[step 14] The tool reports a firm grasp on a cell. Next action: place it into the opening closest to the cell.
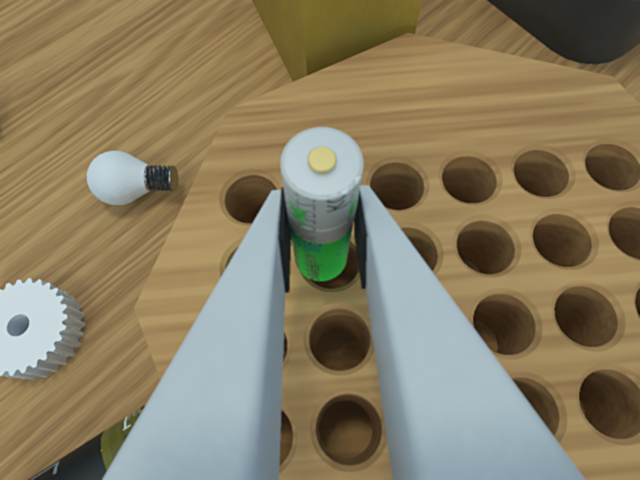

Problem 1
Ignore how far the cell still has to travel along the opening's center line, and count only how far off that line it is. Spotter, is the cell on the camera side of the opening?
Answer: No

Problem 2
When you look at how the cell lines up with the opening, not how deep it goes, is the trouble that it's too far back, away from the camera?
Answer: Yes

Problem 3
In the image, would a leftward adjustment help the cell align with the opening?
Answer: No

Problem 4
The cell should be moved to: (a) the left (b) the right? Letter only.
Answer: b

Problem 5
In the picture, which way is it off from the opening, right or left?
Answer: left

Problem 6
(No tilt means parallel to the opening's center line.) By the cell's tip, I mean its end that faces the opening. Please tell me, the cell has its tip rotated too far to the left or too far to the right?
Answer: Too far to the left.

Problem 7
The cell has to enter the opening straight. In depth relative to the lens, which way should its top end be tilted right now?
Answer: Away from the lens
